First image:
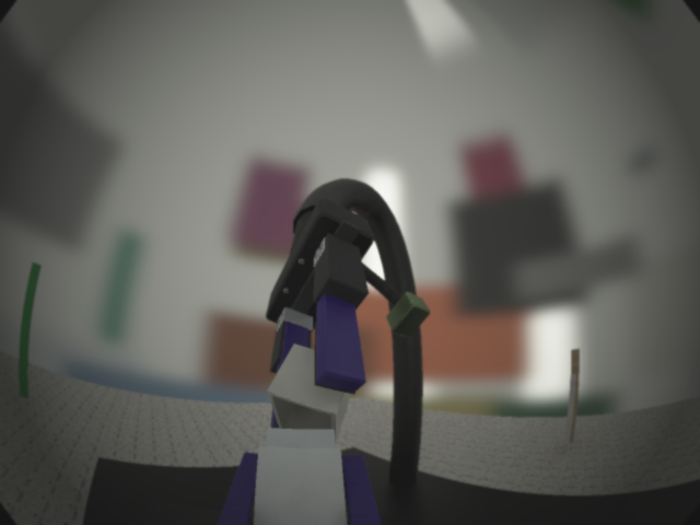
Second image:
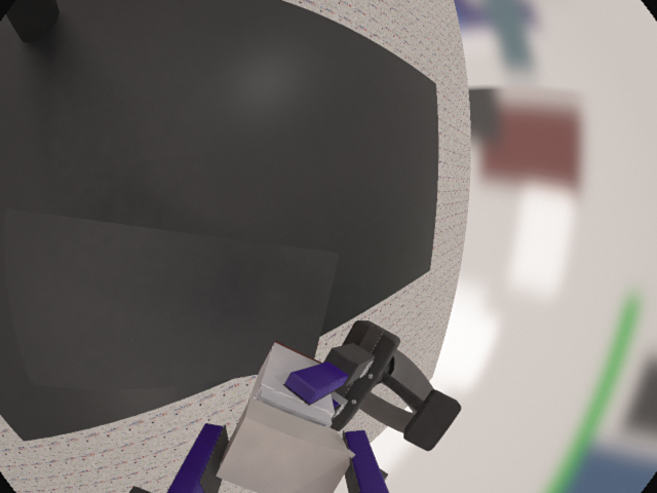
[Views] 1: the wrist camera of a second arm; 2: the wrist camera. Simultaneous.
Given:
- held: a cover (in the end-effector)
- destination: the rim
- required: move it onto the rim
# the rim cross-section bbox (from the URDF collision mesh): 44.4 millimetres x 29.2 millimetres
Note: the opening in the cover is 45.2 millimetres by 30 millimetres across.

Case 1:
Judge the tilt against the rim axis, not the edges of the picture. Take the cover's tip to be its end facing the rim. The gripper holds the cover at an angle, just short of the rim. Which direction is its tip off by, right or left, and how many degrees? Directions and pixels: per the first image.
Left, 20 degrees
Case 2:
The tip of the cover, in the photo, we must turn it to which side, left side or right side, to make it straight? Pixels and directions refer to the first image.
right
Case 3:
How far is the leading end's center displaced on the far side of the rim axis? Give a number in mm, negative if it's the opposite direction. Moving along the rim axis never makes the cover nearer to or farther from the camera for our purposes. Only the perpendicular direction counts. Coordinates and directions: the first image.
+2
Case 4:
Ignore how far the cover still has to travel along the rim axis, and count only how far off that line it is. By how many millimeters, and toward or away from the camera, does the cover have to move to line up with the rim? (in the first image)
2 mm toward the camera.
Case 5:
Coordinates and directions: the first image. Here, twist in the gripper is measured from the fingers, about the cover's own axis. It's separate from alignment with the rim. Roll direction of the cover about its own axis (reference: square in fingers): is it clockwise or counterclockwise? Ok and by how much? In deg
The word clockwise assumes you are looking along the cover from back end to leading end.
clockwise, 25 degrees
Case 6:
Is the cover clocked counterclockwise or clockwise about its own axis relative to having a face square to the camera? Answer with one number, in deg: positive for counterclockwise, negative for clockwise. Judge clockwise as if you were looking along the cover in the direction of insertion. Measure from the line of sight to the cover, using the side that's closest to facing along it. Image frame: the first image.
-12
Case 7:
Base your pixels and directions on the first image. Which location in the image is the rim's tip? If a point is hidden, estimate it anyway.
[303, 444]
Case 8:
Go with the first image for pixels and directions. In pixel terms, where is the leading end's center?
[303, 424]
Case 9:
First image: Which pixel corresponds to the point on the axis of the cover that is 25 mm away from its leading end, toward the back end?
[318, 388]
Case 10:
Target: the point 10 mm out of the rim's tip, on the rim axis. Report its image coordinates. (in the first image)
[304, 427]
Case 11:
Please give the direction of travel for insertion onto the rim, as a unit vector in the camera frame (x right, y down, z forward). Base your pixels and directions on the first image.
[0.08, 0.53, -0.84]
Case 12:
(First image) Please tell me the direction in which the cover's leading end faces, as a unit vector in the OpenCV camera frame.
[-0.25, 0.48, -0.84]
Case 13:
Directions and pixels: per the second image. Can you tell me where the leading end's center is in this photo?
[281, 440]
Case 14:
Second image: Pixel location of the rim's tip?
[286, 428]
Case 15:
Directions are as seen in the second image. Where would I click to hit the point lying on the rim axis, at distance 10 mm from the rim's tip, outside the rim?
[285, 438]
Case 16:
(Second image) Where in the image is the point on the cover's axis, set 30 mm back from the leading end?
[285, 466]
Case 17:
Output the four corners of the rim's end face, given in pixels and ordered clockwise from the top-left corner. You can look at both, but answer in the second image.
[260, 395], [331, 423], [309, 453], [242, 428]
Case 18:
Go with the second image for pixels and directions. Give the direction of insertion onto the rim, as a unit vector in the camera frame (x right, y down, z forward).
[-0.10, 0.04, 0.99]
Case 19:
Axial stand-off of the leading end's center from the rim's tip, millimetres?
13 mm
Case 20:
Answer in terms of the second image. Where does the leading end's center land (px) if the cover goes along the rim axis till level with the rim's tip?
[282, 427]
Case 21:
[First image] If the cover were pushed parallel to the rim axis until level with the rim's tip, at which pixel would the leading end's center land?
[303, 446]
